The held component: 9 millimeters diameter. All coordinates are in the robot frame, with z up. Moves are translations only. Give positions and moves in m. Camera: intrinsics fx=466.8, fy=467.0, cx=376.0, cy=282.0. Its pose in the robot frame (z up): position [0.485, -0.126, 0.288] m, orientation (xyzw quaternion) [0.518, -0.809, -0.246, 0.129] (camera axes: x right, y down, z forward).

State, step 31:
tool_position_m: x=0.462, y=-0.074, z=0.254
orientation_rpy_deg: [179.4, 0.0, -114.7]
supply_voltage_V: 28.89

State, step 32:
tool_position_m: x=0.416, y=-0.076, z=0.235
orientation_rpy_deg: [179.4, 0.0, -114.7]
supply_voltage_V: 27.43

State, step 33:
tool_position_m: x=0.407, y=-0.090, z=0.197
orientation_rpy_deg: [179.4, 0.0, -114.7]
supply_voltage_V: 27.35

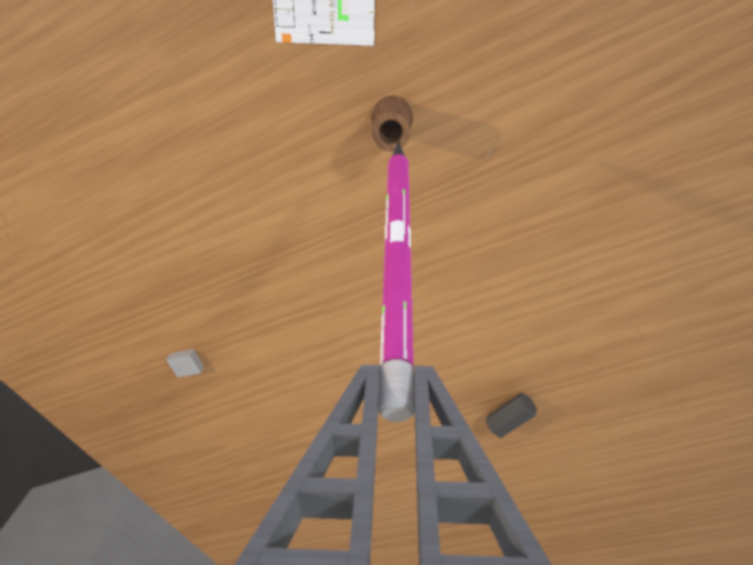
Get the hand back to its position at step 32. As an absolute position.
x=0.416, y=-0.076, z=0.235
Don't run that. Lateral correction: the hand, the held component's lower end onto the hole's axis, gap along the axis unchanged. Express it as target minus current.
x=-0.003, y=0.006, z=0.000
